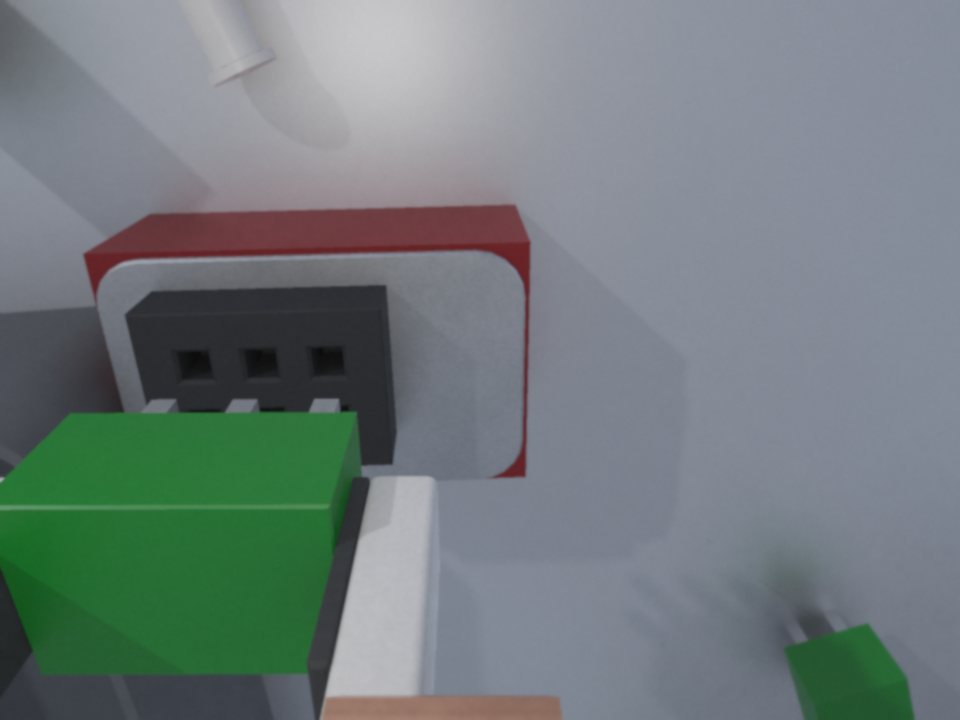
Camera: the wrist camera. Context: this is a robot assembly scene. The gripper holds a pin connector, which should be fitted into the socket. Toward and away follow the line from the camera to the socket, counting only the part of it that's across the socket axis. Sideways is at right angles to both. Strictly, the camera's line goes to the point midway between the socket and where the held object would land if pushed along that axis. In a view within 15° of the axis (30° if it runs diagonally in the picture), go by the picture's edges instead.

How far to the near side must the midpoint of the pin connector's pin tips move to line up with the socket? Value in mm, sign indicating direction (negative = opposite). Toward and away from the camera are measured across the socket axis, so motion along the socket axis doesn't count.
-5.0
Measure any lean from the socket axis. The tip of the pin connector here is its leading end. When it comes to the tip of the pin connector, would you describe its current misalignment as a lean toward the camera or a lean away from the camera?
Toward
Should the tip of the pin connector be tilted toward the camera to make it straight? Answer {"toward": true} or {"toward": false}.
{"toward": false}
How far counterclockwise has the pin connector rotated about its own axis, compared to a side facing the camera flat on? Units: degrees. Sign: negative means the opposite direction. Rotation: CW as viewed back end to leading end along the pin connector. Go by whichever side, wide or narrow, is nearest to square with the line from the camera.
29.8
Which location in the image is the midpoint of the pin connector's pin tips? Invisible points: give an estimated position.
(252, 444)
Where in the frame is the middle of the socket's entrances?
(265, 394)
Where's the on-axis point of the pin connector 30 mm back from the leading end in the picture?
(179, 588)
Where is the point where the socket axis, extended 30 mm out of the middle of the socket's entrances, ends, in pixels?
(216, 491)
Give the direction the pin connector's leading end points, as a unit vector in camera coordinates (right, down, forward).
[0.01, -0.43, 0.90]
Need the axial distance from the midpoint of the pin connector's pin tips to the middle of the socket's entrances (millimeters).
22.9 mm
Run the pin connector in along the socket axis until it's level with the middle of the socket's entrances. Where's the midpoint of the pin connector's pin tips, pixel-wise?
(284, 377)
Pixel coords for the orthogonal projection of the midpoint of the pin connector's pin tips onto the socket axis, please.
(230, 464)
